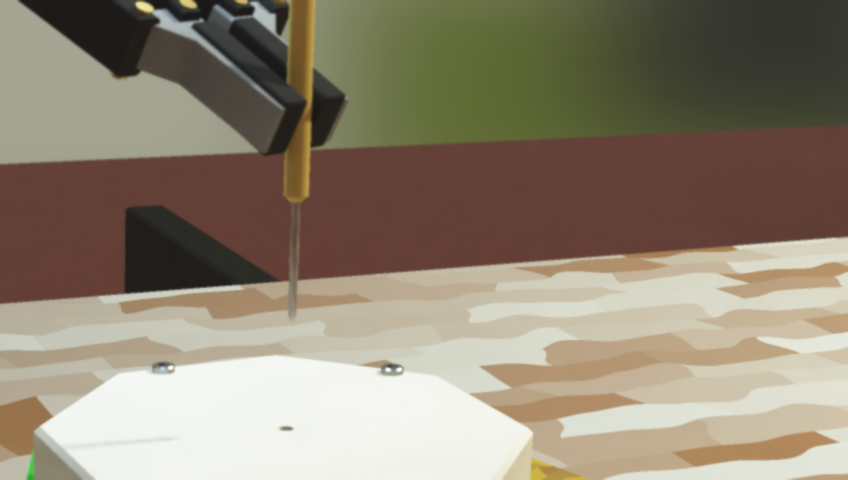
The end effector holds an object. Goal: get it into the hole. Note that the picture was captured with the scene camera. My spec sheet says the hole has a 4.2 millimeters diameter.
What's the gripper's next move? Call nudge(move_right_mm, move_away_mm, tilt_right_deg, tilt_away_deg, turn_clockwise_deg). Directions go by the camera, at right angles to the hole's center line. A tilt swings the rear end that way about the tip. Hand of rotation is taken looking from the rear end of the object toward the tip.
nudge(-0.7, 0.2, 0, 0, 0)
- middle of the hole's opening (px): [286, 428]
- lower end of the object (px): [291, 326]
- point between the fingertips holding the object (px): [306, 125]
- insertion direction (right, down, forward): [-0.04, 0.97, 0.23]
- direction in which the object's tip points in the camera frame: [-0.05, 0.97, 0.23]
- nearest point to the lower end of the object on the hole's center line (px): [289, 325]
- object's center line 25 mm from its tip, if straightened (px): [294, 230]
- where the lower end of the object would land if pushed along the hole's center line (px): [288, 428]
